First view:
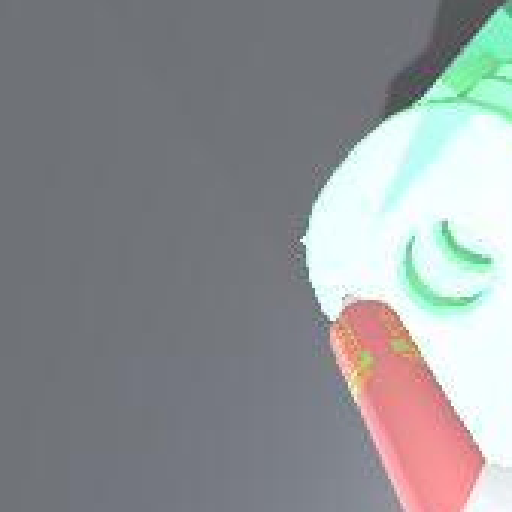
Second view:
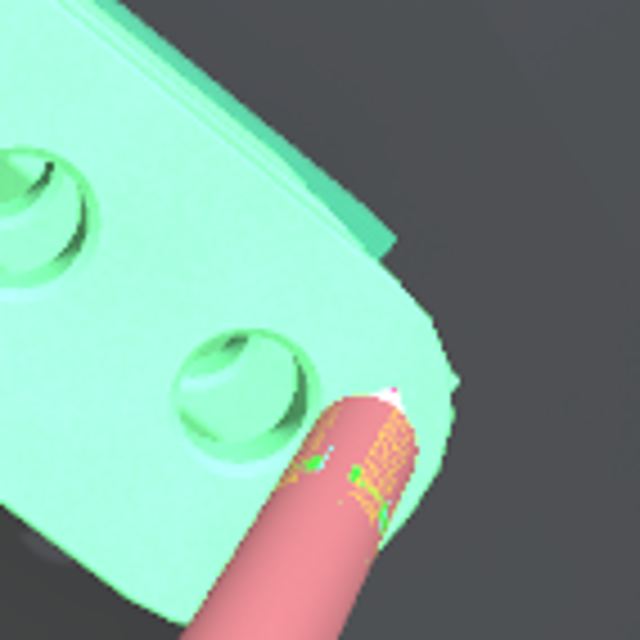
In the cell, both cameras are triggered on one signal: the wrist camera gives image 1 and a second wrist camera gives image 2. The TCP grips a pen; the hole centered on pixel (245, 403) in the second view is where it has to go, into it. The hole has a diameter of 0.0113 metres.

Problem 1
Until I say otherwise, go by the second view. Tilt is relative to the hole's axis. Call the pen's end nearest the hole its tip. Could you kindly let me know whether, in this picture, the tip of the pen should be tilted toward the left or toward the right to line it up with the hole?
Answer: The tip should be tilted toward the left.

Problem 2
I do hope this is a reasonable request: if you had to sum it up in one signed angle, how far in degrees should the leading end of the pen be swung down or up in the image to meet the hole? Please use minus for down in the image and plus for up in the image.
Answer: +2°

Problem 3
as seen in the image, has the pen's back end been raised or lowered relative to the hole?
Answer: it's been raised.

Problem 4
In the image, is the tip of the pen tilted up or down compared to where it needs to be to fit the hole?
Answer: down

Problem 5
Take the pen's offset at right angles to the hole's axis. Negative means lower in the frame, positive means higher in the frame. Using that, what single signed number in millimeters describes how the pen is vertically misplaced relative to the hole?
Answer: +3 mm

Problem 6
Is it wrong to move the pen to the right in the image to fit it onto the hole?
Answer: Yes

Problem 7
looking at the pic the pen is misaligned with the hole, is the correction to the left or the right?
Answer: to the left
